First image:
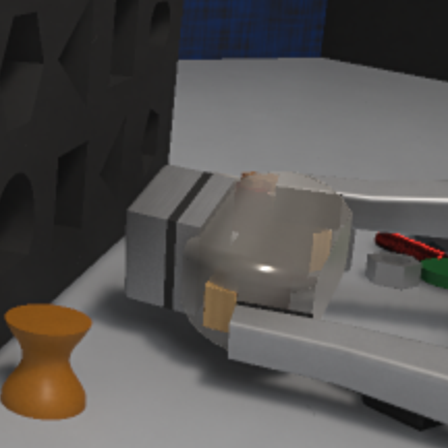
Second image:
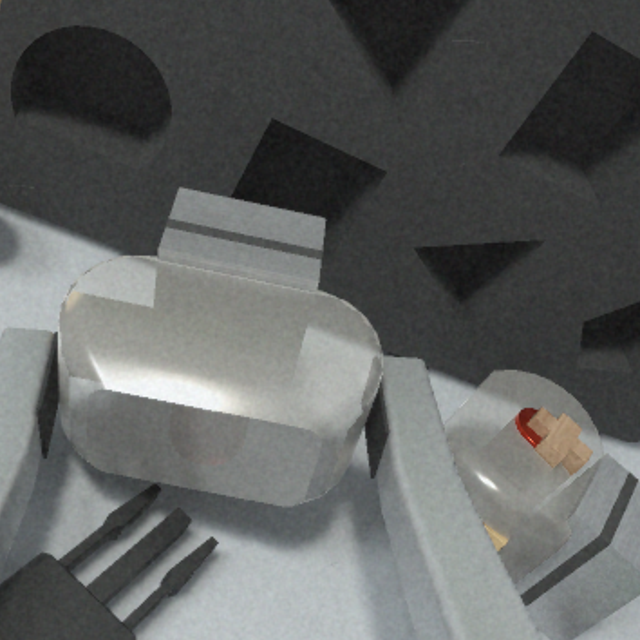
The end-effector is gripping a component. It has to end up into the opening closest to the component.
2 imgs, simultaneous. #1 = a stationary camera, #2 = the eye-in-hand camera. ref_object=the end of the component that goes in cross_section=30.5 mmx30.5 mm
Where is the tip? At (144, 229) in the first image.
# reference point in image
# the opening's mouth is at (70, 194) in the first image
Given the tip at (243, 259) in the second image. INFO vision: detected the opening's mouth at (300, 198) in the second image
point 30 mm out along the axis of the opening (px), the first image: (162, 208)
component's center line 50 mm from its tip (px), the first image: (311, 269)
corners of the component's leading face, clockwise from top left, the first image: (163, 166), (160, 245), (124, 292), (126, 210)
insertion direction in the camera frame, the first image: [-0.91, -0.13, 0.39]
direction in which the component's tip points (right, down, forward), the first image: [-0.85, -0.20, 0.48]
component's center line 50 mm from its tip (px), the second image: (206, 427)
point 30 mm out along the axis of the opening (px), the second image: (305, 273)
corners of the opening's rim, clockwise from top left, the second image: (272, 118), (387, 172), (324, 267), (216, 223)
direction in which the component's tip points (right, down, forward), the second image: [0.11, -0.72, 0.68]
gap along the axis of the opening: 28 mm
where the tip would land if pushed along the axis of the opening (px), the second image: (243, 189)
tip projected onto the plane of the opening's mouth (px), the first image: (56, 215)
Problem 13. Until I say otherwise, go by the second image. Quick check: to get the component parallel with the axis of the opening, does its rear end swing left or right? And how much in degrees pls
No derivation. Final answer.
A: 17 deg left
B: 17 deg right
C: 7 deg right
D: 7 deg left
C
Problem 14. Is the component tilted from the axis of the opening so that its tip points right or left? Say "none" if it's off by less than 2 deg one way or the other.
right
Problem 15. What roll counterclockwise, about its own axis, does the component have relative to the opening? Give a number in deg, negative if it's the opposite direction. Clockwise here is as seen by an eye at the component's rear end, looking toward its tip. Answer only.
17
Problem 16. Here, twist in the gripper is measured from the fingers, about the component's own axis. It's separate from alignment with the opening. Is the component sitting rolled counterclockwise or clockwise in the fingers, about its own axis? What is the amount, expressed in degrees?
clockwise, 3 deg
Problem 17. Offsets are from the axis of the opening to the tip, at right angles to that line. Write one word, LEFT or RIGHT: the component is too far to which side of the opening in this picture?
LEFT
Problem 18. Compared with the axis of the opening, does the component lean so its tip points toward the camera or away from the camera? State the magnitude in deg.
0 deg
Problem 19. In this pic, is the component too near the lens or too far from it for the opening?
Too near
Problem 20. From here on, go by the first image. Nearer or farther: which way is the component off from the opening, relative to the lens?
Nearer
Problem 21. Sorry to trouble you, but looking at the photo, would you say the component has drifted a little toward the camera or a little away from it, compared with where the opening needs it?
toward
